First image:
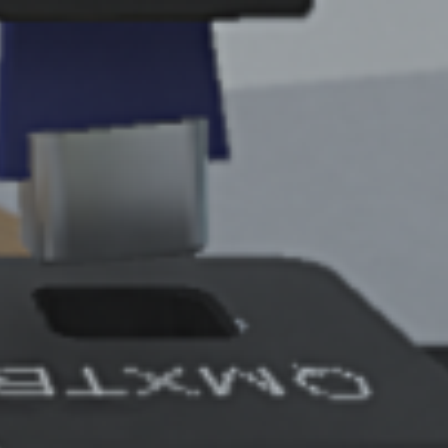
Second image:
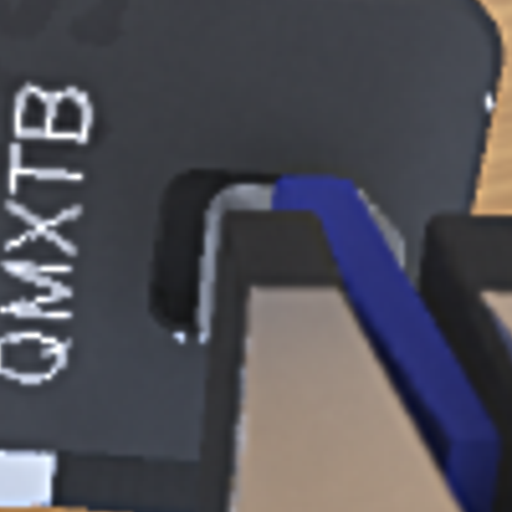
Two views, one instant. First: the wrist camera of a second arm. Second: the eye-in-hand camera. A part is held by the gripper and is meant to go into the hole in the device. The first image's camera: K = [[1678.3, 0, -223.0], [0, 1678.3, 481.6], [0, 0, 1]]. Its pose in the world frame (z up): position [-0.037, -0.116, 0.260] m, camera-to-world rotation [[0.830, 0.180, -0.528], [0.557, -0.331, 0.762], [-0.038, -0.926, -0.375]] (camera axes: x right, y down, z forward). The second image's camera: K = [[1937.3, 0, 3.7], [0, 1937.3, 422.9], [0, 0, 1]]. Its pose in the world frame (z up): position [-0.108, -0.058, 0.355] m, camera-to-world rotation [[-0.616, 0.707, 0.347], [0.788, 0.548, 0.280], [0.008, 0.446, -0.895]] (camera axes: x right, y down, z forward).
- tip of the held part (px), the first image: (111, 248)
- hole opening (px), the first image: (132, 311)
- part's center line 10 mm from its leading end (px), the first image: (105, 97)
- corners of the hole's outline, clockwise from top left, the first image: (35, 287), (199, 287), (239, 337), (59, 337)
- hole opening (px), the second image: (243, 256)
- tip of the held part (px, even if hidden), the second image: (281, 263)
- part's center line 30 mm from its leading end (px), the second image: (415, 443)
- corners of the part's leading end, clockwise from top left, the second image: (212, 186), (367, 189), (347, 337), (197, 335)
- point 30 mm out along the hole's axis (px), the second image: (298, 471)
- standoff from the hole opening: 3.8 mm
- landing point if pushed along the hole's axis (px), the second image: (275, 241)
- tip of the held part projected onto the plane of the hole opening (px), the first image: (107, 302)
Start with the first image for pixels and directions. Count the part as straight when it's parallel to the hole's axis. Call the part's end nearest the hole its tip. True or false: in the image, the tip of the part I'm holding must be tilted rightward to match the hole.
False
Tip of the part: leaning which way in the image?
Right
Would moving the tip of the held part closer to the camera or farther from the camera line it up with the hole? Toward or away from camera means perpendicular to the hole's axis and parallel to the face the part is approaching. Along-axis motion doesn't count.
closer
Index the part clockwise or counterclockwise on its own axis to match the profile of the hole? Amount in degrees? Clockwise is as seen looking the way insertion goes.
clockwise, 1.0 degrees
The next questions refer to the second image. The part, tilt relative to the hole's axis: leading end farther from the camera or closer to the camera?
farther
